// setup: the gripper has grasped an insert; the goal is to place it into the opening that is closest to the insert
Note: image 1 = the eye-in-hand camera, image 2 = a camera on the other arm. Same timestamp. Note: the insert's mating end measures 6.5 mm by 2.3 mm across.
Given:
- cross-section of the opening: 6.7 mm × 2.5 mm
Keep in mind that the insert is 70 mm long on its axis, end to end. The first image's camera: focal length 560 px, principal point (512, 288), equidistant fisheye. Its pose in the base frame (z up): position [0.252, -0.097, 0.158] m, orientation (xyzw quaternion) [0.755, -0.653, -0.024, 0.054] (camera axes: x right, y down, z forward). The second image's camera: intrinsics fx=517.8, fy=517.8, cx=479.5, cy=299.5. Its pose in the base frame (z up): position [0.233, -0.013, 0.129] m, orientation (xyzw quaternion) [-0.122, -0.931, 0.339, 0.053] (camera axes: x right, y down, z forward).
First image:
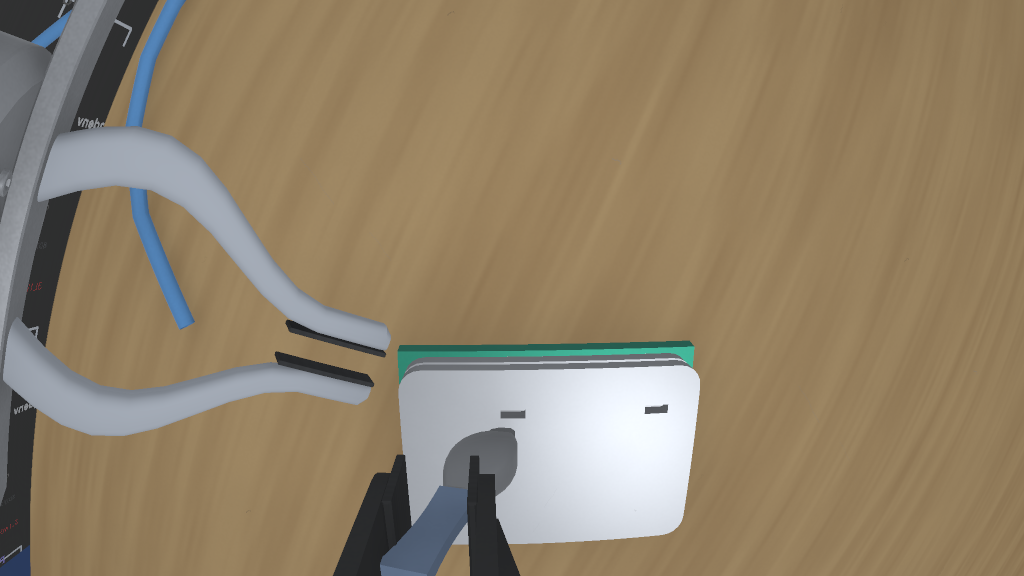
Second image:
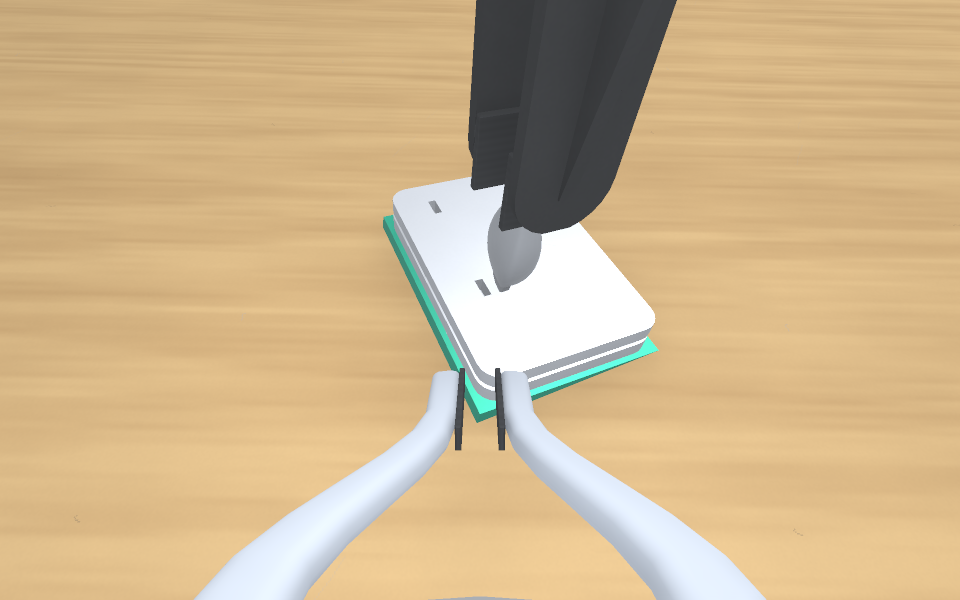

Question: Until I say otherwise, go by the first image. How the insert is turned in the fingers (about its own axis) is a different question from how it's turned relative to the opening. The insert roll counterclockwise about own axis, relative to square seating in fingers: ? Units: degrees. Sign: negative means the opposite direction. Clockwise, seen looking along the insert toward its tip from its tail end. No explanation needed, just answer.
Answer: -1
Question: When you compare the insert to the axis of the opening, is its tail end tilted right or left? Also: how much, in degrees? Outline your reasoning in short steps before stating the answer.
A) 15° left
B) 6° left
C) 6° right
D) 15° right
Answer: Tip at (506, 429)
50 mm back along its center line: (443, 519)
If it were straight, that would be at (512, 539)
The difference has a component of 67.1 px left
At about 5.26 px/mm, that's 67.1 / 5.26 = 12.8 mm
Its tail end leans asin(12.8 / 50) = 15° that way, so its tip points right
So: A
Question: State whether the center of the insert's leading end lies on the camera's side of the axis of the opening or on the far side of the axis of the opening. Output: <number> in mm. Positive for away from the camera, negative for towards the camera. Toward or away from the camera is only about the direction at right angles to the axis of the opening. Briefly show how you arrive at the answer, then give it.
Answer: The first image: tip at (506, 429), opening at (513, 414)
The second image: tip at (499, 287), opening at (482, 287)
Let g be the gap along the axis, d the offset away from the first image's camera, and s the offset to the right in the first image
s ≈ -2.2 mm
In the first image it looks 4.0 mm out along the axis: 0.4 g + 0.91 d + 0.02 s = 4.0
In the second image it looks 0.7 mm out along the axis: 0.69 g + 0.4 d + 0.61 s = 0.7
Solving: g = 0.5 mm, d = 4.2 mm
So: 4.2
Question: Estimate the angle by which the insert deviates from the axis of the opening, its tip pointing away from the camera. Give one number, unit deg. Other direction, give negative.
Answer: 5
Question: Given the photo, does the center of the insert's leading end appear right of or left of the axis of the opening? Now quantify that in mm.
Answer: left, 2.2 mm
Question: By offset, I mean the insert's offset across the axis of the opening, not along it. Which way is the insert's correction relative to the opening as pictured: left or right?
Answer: Right
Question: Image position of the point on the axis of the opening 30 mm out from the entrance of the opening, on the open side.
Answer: (518, 468)
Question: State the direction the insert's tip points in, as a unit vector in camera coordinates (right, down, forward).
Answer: [0.23, -0.11, 0.97]
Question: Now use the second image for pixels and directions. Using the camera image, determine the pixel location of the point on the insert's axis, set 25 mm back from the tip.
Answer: (514, 241)
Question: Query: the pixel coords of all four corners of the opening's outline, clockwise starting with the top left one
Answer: (474, 280), (482, 278), (491, 294), (483, 296)
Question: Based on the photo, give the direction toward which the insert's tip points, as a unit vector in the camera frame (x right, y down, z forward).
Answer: [-0.12, 0.44, 0.89]
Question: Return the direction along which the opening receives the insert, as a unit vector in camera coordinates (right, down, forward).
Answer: [-0.08, 0.67, 0.74]
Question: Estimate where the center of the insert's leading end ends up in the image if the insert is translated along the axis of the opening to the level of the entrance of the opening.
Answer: (498, 288)
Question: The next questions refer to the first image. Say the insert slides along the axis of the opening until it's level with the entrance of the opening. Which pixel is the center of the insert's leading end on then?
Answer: (505, 428)
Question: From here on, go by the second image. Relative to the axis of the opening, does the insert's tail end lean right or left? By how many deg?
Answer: right, 4°
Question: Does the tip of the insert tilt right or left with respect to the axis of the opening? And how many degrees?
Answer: left, 4°
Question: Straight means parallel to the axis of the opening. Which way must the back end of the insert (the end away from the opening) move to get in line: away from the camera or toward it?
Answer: Away from the camera
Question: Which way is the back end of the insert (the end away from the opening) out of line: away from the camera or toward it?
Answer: Toward it
